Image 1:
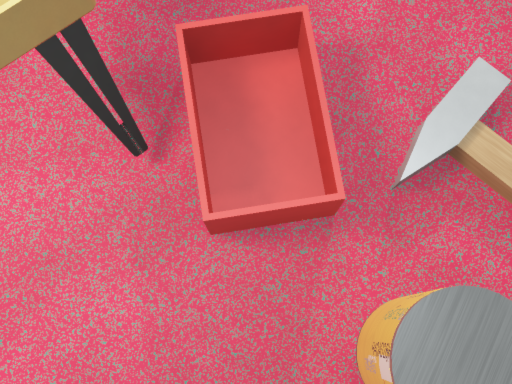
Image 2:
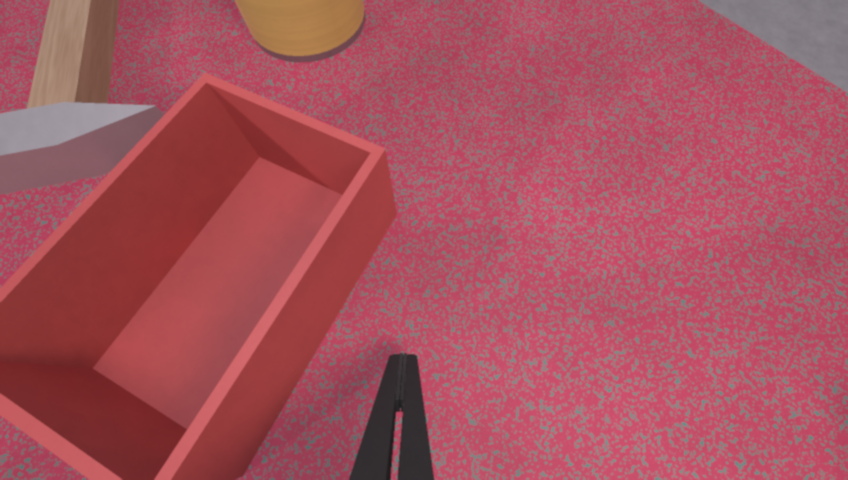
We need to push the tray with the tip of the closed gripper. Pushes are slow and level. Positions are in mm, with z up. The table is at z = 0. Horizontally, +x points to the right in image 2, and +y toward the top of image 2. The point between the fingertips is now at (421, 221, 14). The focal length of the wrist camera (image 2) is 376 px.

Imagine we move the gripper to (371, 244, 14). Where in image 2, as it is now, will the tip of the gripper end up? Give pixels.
(288, 302)

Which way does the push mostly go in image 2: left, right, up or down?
left

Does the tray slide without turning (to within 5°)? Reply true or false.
true

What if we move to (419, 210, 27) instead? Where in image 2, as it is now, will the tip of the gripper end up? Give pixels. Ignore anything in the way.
(394, 387)
